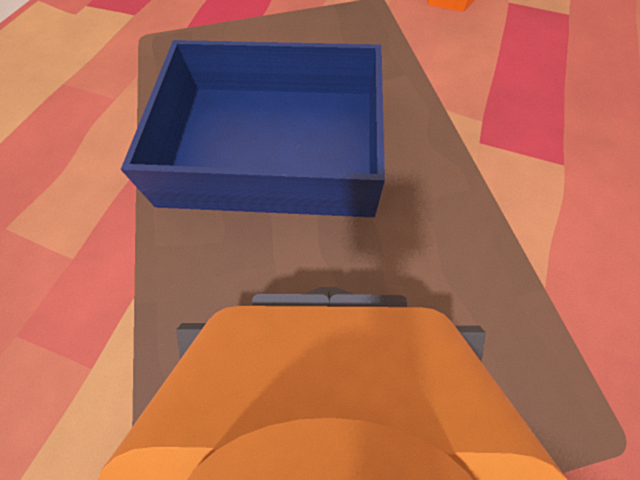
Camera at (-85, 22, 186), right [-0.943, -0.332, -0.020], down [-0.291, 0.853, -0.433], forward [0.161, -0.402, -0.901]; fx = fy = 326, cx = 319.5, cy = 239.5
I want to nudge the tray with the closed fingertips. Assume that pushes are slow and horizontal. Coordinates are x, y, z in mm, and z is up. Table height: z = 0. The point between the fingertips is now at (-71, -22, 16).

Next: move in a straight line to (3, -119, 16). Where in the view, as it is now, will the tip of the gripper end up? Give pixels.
(271, 135)

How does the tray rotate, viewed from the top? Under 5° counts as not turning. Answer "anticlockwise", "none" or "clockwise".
none

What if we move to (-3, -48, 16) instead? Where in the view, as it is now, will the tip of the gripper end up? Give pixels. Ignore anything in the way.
(235, 224)

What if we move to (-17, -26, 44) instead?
(226, 242)
